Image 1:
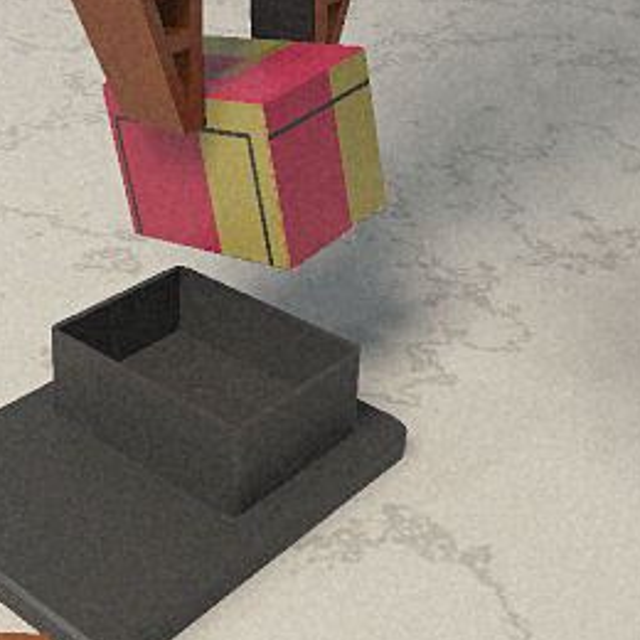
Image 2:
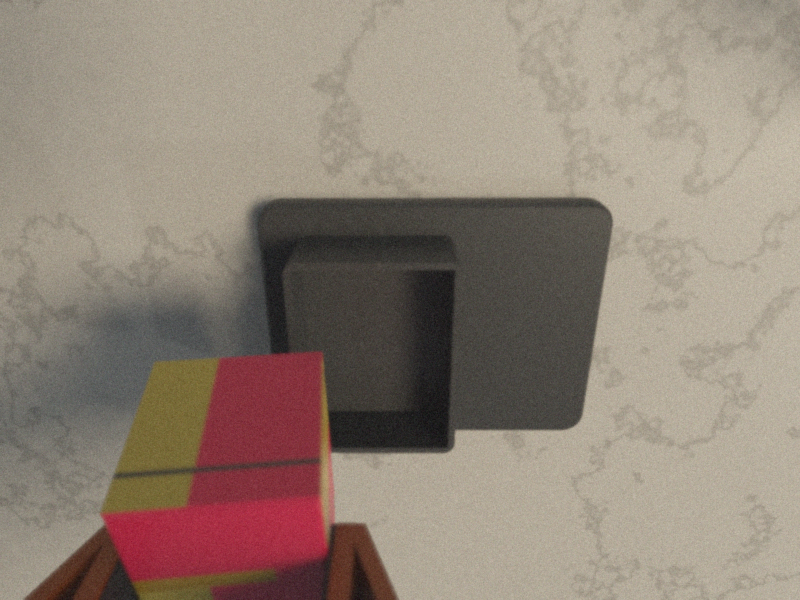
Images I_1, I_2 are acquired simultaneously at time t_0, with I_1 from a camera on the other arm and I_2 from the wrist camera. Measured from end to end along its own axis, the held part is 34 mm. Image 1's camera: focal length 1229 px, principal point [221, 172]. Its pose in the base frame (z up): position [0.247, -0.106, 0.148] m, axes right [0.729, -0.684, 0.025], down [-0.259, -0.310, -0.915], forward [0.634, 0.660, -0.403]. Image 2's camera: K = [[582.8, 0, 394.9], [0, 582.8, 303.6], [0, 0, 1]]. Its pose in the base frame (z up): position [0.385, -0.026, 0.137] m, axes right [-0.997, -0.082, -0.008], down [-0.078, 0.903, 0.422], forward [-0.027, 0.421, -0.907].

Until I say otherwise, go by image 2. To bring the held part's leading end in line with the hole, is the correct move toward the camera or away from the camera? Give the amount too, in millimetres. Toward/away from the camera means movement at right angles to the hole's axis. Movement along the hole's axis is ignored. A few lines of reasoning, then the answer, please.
Image 2: leading end at [254, 431], hole at [374, 365]
Image 1: leading end at [259, 221], hole at [204, 338]
Let g be the gap along the axis, d the offset away from image 2's camera, and s the offset to the right in image 2
s ≈ -21.9 mm
In image 2 it looks 15.5 mm out along the axis: 0.52 g + 0.85 d + 0.14 s = 15.5
In image 1 it looks 23.9 mm out along the axis: 0.85 g + 0.43 d - 0.29 s = 23.9
Solving: g = 13.9 mm, d = 13.3 mm
=> 13.3 mm toward
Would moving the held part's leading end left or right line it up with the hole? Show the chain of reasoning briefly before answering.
Leading end at [254, 431], hole at [374, 365]
Gap along the axis ≈ 13.6 mm
Pushed straight in, it lands at [268, 395]
Its miss has a component of 97.0 px left
Scale that way ≈ 4.44 px/mm
Offset = 97.0 / 4.44 = 21.8 mm
=> Right
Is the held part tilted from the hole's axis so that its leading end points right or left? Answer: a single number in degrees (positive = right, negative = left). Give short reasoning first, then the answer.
Leading end at [254, 431]
30 mm back along its center line: [237, 567]
If it were straight, that would be at [212, 547]
The difference has a component of 27.2 px right
At about 6.19 px/mm, that's 27.2 / 6.19 = 4.4 mm
Its rear end leans asin(4.4 / 30) = 8° that way, so its leading end points left
=> -8
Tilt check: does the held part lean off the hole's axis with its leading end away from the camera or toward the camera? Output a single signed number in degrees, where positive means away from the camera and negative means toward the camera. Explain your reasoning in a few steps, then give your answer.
Leading end at [254, 431]
30 mm back along its center line: [237, 567]
If it were straight, that would be at [212, 547]
The difference has a component of 18.4 px away from the camera
At about 4.33 px/mm, that's 18.4 / 4.33 = 4.2 mm
Its rear end leans asin(4.2 / 30) = 8° that way, so its leading end points toward the camera
=> -8
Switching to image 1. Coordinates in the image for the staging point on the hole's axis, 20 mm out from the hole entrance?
[206, 245]
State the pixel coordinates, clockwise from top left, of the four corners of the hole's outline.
[56, 328], [179, 268], [355, 349], [235, 426]
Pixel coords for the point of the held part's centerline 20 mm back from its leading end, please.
[242, 130]
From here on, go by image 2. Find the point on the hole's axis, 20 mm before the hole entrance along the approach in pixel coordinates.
[370, 419]
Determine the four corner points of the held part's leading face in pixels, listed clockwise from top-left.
[161, 361], [318, 352], [330, 488], [201, 498]
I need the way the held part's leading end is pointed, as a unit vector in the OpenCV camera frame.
[-0.10, -0.57, 0.82]
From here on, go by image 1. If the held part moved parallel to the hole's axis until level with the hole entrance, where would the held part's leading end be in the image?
[256, 280]
